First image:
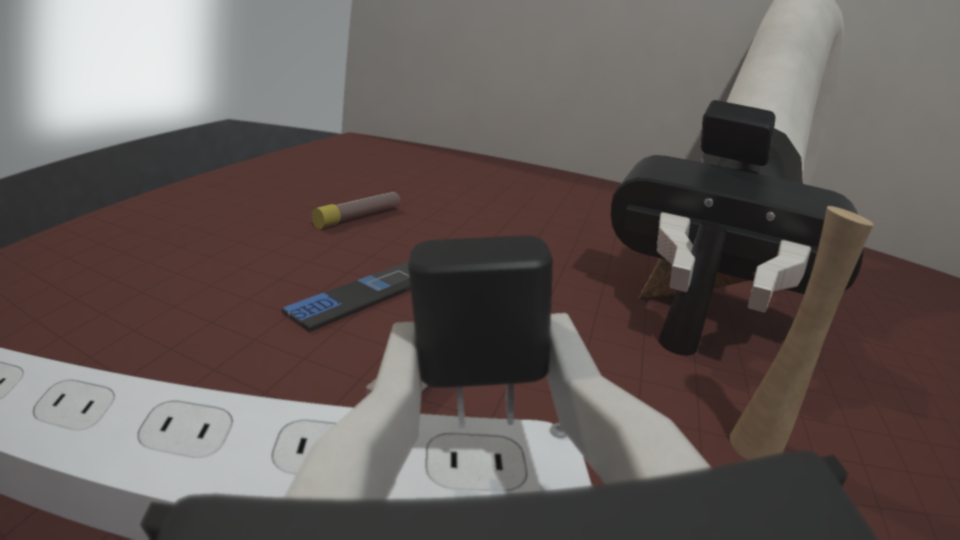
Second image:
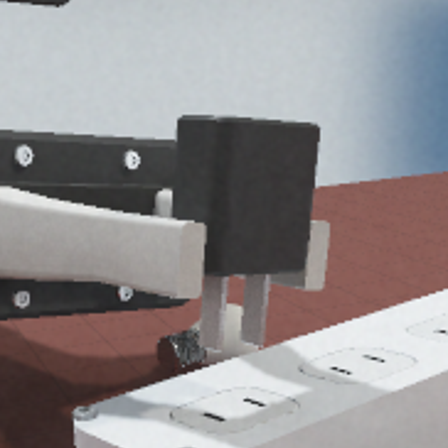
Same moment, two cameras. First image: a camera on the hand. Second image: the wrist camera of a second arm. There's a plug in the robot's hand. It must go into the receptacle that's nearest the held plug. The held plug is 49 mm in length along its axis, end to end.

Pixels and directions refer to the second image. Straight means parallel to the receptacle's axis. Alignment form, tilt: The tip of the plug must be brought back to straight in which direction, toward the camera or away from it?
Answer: The tip must be brought back 6° away from the camera.

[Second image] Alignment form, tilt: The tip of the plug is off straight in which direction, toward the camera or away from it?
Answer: The tip is off straight by 6° toward the camera.

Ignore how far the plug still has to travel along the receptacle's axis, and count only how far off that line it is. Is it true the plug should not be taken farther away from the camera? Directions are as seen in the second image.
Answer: No

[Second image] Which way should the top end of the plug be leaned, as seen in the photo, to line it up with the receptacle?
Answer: Left
